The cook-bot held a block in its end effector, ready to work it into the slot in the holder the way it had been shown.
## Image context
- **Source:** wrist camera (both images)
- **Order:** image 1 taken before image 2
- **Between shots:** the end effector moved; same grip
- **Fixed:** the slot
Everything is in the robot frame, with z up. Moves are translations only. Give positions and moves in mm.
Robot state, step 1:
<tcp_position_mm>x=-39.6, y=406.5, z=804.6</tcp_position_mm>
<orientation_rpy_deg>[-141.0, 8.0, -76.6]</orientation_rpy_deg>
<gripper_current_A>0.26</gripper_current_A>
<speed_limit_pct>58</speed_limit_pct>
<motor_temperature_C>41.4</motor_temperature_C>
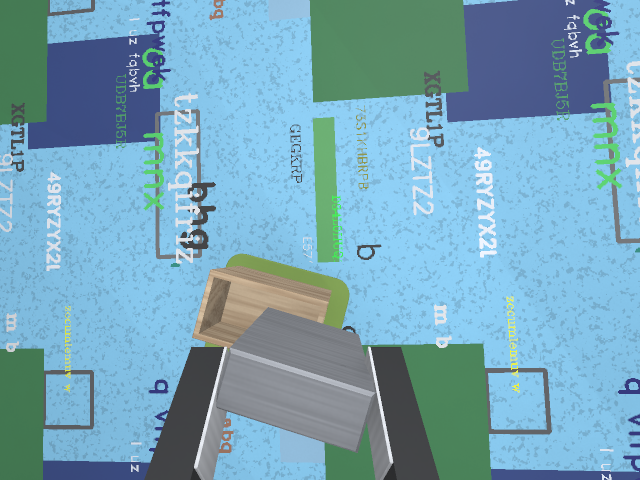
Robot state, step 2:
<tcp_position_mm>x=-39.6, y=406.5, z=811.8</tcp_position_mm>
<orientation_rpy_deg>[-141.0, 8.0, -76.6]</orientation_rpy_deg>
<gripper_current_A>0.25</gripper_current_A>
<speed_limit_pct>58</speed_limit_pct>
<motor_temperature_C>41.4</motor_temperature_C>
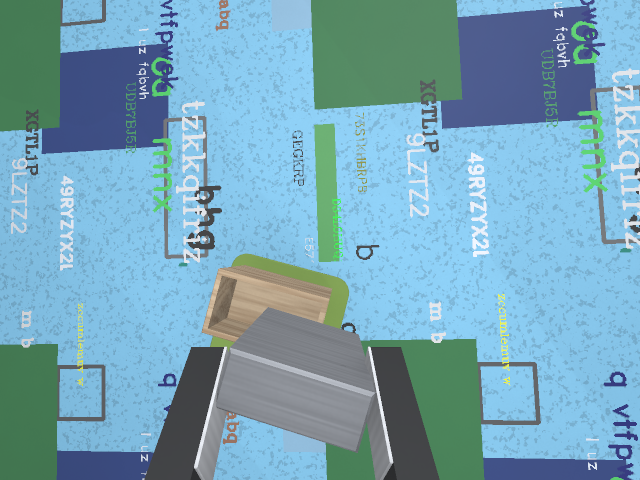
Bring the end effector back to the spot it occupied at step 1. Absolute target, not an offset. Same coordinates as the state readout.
x=-39.6, y=406.5, z=804.6
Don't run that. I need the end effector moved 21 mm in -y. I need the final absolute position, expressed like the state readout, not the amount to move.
x=-39.6, y=385.5, z=811.8
